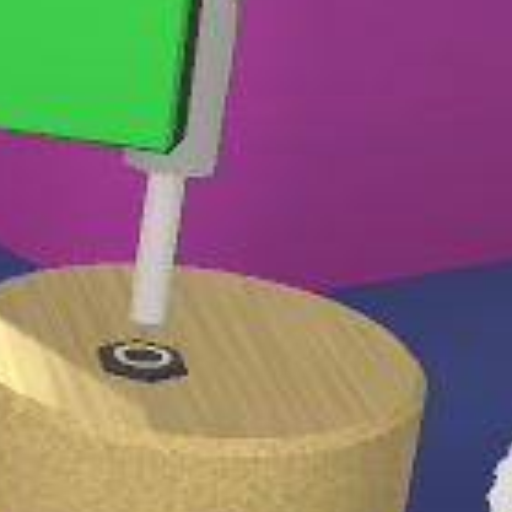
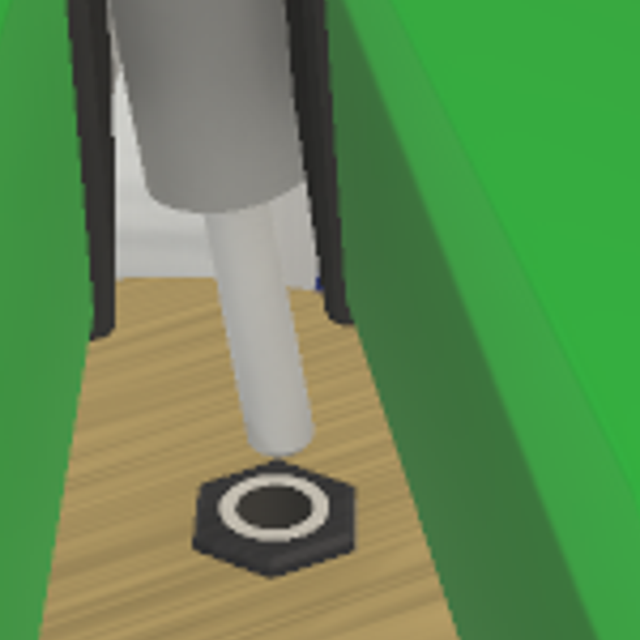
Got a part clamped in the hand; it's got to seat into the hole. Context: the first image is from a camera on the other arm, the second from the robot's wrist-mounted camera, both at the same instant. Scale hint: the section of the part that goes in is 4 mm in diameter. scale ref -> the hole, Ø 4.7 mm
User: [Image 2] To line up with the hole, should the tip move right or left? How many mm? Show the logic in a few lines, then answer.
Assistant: Tip at (282, 444), hole at (274, 507)
Gap along the axis ≈ 4.1 mm
Pushed straight in, it lands at (287, 506)
Its miss has a component of 13.1 px right
Scale that way ≈ 16.75 px/mm
Offset = 13.1 / 16.75 = 0.8 mm
=> 0.8 mm left

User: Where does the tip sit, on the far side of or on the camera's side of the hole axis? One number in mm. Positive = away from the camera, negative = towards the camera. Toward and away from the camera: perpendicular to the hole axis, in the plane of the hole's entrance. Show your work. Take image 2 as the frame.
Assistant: Image 2: tip at (282, 444), hole at (274, 507)
Image 1: tip at (145, 324), hole at (142, 355)
Let g be the gap along the axis, d the offset away from image 2's camera, and s the offset to the right in image 2
s ≈ 0.8 mm
In image 2 it looks 3.5 mm out along the axis: 0.84 g + 0.55 d = 3.5
In image 1 it looks -0.1 mm across the axis (right is positive): 0.98 d - 0.22 s = -0.1
Solving: g = 4.1 mm, d = 0.1 mm
=> 0.1

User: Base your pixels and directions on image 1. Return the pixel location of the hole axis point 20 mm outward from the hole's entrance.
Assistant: (163, 186)

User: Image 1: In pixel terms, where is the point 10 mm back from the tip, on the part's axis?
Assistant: (158, 237)

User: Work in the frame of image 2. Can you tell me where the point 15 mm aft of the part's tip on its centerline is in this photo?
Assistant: (238, 216)

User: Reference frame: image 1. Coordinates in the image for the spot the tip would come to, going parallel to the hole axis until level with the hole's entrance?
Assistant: (141, 358)

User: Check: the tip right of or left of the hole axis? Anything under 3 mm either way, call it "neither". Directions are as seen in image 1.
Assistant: neither
